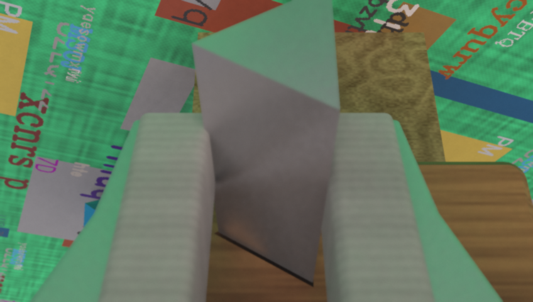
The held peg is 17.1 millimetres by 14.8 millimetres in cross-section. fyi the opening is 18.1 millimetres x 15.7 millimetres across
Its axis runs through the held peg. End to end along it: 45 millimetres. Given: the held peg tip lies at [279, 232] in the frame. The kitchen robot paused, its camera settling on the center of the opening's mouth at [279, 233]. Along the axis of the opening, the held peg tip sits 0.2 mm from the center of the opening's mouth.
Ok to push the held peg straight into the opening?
Yes. It's lined up and straight, so slide it straight in.
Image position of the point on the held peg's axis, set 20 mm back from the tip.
[282, 167]
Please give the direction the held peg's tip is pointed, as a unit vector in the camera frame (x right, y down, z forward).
[0.00, 0.54, 0.84]
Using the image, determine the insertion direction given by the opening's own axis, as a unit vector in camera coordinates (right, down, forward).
[0.00, 0.53, 0.85]
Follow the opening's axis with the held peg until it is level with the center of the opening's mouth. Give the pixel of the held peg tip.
[279, 232]
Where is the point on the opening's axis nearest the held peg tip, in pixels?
[279, 232]
